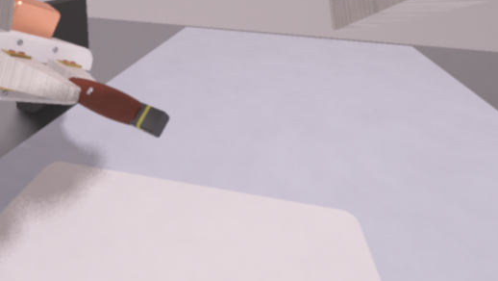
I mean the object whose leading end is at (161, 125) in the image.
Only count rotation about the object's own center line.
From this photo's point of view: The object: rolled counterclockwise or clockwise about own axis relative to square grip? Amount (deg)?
clockwise, 24.3°
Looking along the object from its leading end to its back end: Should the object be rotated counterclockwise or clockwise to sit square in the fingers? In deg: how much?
counterclockwise, 24.3°
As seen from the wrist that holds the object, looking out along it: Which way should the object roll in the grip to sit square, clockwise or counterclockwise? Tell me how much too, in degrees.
clockwise, 24.3°
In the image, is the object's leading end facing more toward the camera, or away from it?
toward
